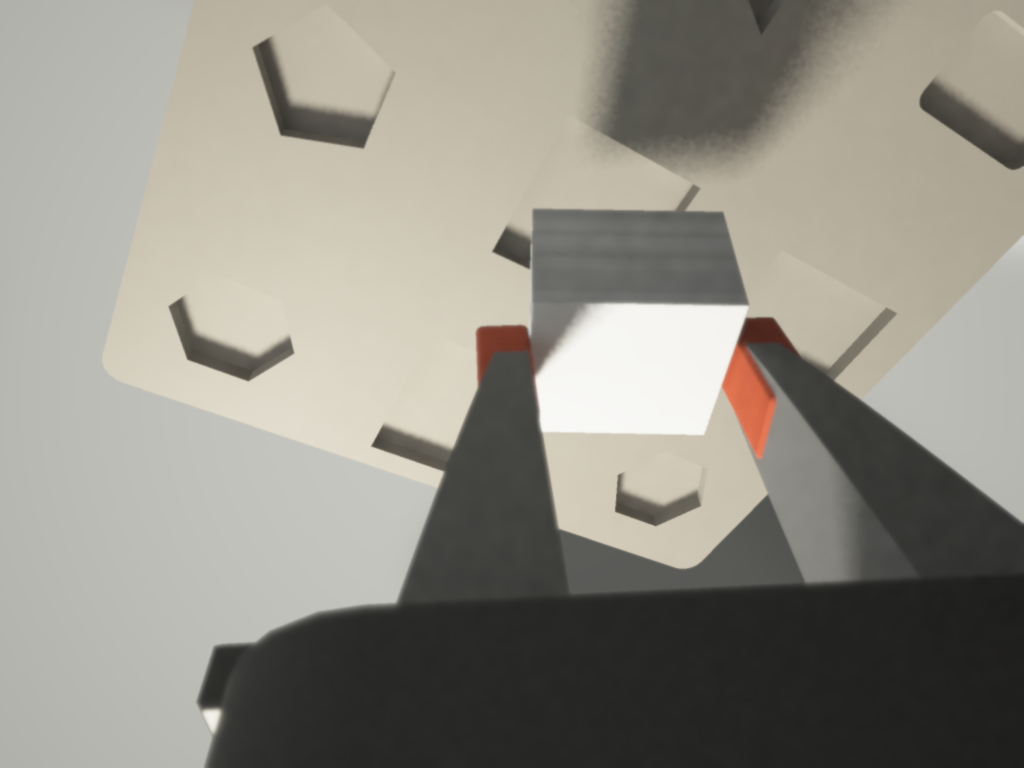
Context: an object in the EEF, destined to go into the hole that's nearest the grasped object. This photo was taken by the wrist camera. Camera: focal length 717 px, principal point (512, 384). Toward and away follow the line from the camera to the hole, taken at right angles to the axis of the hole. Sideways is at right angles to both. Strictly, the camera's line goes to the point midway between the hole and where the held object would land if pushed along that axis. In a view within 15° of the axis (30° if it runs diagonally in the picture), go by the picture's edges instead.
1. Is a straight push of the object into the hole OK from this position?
No. Tilt the object's back end 10 degrees to the right and 11 degrees nearer to the camera, pivoting on its leading end. Roll it 28 degrees clockwise, as seen from its back end. Then slide it straight in.

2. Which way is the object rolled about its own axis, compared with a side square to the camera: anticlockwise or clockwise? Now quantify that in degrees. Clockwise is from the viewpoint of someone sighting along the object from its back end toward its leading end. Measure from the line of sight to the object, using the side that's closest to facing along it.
Clockwise, 11 degrees

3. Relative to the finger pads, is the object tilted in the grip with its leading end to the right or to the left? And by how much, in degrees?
Right, 5 degrees
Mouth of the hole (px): (594, 220)
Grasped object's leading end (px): (616, 281)
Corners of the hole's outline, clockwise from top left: (568, 114), (700, 188), (616, 309), (491, 251)
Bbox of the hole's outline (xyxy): [491, 114, 700, 309]
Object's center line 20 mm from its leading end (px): (626, 370)
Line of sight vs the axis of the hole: 25 degrees
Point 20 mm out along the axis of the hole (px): (612, 266)
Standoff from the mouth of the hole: 25.0 mm
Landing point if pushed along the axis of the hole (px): (593, 222)
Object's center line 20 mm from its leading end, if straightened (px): (641, 345)
